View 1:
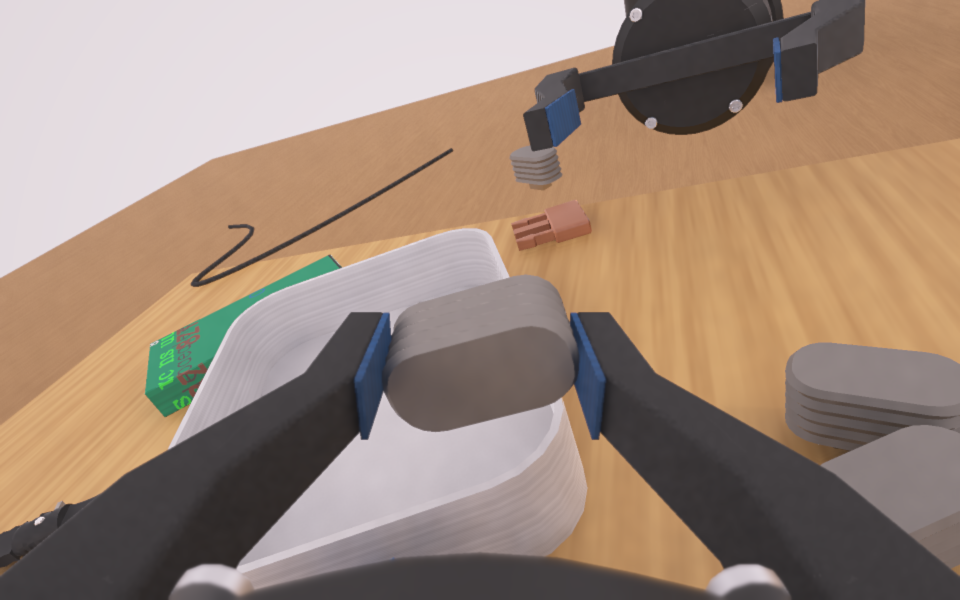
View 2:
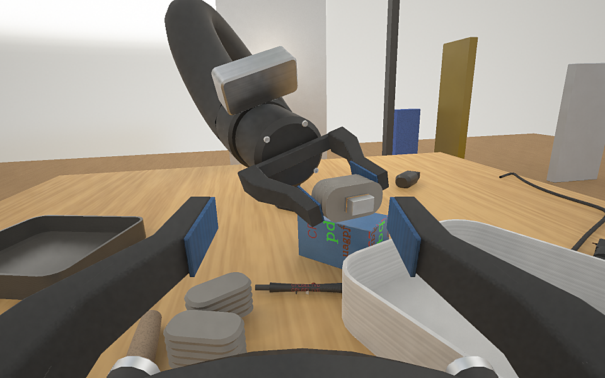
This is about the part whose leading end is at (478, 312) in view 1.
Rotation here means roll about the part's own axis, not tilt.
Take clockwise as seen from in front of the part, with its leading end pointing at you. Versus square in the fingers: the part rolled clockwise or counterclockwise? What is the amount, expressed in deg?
Clockwise, 17°
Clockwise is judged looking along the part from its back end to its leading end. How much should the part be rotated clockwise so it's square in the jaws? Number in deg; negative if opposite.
17
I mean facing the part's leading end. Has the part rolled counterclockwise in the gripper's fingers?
No
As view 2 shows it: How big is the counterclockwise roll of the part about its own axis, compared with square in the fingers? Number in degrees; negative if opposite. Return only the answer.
-17
